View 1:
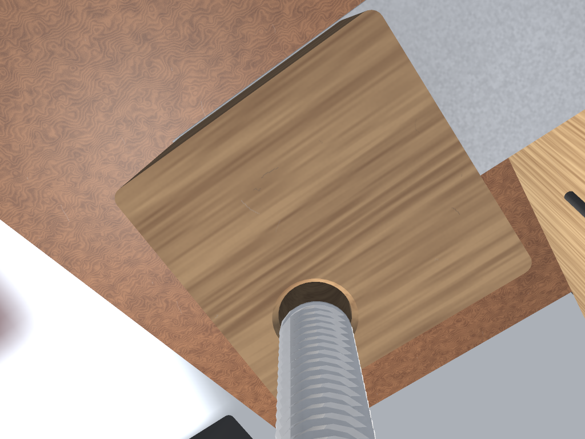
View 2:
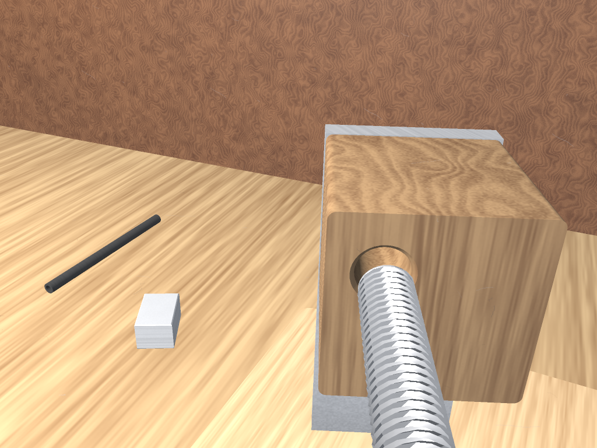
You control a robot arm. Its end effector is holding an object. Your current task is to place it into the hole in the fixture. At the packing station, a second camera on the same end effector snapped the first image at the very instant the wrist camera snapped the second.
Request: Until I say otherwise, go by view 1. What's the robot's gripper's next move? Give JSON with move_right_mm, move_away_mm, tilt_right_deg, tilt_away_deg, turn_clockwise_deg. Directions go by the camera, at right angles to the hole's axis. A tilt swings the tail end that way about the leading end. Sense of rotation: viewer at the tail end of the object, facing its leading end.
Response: {"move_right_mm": 0.0, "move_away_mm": 0.0, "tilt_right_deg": -1, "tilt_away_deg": 1, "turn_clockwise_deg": 0}
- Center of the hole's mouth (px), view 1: (315, 318)
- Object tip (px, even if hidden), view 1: (316, 333)
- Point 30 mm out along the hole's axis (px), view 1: (320, 398)
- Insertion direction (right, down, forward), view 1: [0.01, -0.31, 0.95]
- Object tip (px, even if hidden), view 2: (385, 287)
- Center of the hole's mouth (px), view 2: (383, 274)
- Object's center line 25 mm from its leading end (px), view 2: (395, 347)
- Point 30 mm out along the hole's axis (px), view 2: (395, 341)
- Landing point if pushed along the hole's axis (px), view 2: (383, 274)
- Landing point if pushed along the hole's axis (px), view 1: (315, 318)
